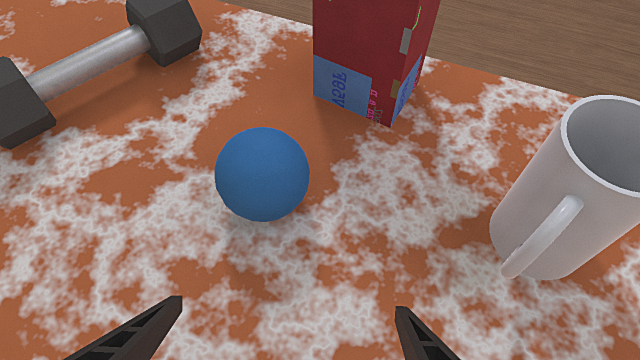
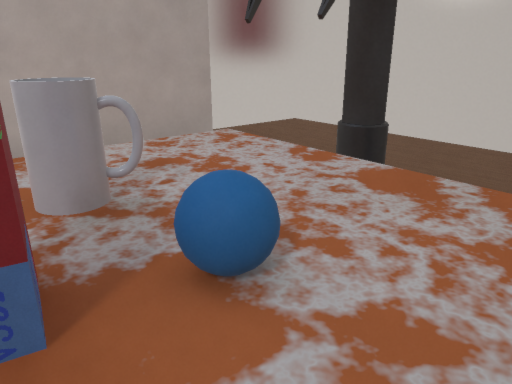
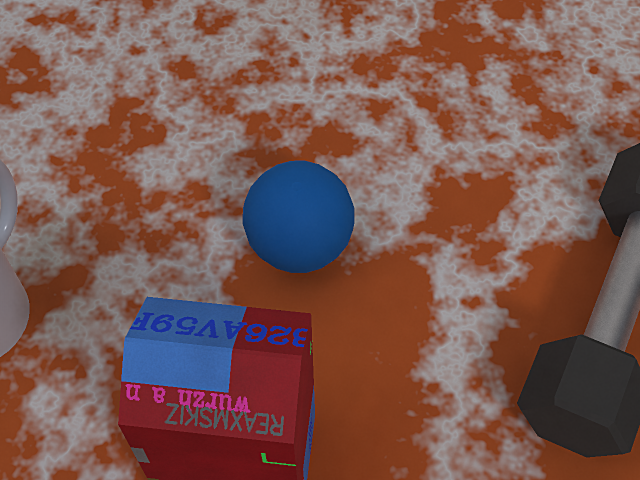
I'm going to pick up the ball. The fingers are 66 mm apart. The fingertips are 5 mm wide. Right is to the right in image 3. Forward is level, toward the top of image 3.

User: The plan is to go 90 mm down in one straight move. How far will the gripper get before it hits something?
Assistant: All the way
